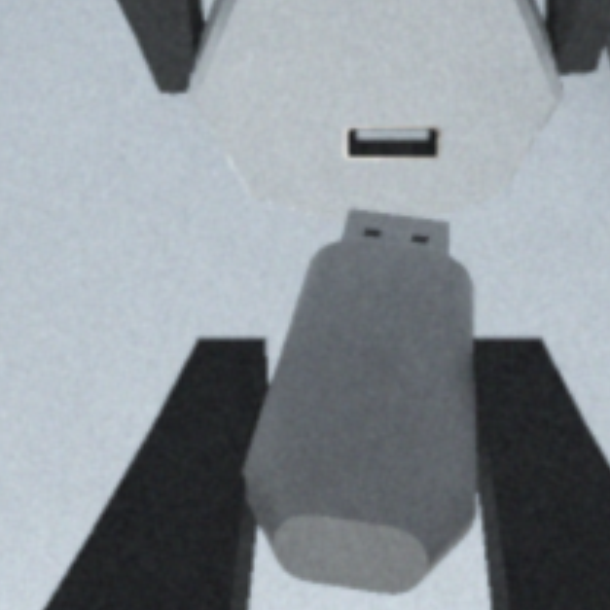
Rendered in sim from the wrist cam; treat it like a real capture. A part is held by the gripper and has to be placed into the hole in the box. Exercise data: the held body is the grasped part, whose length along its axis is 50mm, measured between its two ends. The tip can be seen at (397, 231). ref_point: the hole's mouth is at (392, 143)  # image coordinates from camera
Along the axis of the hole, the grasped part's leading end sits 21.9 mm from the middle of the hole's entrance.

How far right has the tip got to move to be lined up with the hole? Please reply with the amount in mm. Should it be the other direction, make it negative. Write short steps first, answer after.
Tip at (397, 231), hole at (392, 143)
Gap along the axis ≈ 21.9 mm
Pushed straight in, it lands at (393, 116)
Its miss has a component of 1.8 px right
Scale that way ≈ 7.26 px/mm
Offset = 1.8 / 7.26 = 0.2 mm
=> -0.2
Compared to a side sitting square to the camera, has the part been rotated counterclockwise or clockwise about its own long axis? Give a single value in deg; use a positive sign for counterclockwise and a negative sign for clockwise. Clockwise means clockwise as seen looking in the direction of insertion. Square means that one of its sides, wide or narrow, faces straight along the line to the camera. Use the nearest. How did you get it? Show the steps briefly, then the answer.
Across its tip, its midline runs from (347, 224) to (448, 238)
Square to the camera, that would run from (347, 223) to (448, 240)
So it's rolled about 2° counterclockwise
=> +2
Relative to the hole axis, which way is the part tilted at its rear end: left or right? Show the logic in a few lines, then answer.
Tip at (397, 231)
30 mm back along its center line: (374, 384)
If it were straight, that would be at (405, 467)
The difference has a component of 27.2 px left
At about 11.09 px/mm, that's 27.2 / 11.09 = 2.5 mm
Its rear end leans asin(2.5 / 30) = 5° that way, so its tip points right
=> left
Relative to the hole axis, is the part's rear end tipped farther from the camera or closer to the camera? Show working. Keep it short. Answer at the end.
Tip at (397, 231)
30 mm back along its center line: (374, 384)
If it were straight, that would be at (405, 467)
The difference has a component of 67.3 px closer to the camera
At about 7.07 px/mm, that's 67.3 / 7.07 = 9.5 mm
Its rear end leans asin(9.5 / 30) = 18° that way, so its tip points farther from the camera
=> closer
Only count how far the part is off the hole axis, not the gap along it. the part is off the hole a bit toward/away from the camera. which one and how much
toward, 4.7 mm
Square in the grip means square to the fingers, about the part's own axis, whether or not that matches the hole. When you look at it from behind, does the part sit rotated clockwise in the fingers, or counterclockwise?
clockwise
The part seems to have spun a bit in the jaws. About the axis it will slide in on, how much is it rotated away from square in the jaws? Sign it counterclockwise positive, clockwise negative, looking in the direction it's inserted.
-6°
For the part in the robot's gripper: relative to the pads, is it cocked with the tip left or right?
right
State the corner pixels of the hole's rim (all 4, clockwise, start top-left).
(346, 128), (438, 128), (437, 157), (347, 157)
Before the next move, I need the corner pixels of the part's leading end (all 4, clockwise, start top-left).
(348, 207), (450, 220), (446, 256), (345, 242)
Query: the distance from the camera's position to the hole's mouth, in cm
14.1 cm
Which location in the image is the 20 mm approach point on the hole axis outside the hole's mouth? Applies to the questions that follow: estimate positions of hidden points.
(395, 249)
